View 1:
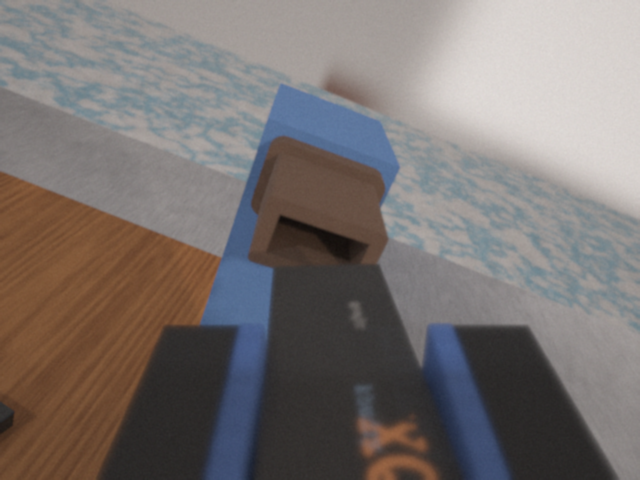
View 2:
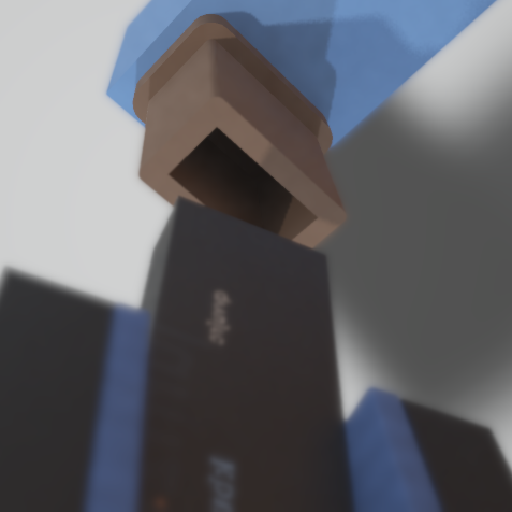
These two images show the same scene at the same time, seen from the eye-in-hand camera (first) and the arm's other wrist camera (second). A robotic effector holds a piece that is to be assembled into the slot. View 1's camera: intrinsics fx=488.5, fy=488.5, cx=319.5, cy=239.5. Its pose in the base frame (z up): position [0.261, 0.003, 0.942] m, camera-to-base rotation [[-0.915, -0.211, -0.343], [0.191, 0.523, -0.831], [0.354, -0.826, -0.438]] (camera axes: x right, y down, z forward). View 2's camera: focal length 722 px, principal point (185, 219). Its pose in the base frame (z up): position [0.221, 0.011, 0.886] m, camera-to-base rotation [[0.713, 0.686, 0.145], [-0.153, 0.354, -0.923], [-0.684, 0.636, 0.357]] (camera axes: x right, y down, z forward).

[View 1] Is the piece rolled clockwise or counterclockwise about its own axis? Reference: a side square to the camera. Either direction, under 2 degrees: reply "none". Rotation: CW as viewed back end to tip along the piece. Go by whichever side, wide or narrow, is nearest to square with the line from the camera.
Clockwise
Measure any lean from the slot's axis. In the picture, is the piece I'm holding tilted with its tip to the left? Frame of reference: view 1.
Yes
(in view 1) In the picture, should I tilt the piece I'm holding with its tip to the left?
No
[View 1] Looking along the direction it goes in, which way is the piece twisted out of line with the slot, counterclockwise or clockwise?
It's twisted 21° counterclockwise out of line.
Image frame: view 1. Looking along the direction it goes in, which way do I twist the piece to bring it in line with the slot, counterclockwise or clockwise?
Twist it 21° clockwise.
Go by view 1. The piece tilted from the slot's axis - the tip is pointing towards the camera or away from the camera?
Away
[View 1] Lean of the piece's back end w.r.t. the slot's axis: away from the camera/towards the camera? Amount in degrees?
6 degrees towards
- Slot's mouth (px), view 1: (317, 248)
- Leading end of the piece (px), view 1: (326, 285)
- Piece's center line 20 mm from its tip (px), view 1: (339, 376)
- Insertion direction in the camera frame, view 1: [0.00, -0.47, 0.88]
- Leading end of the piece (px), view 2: (238, 249)
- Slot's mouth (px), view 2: (244, 196)
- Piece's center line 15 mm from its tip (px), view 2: (231, 370)
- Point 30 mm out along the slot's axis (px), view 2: (272, 399)
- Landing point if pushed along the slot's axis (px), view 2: (232, 194)
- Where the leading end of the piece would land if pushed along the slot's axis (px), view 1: (325, 246)
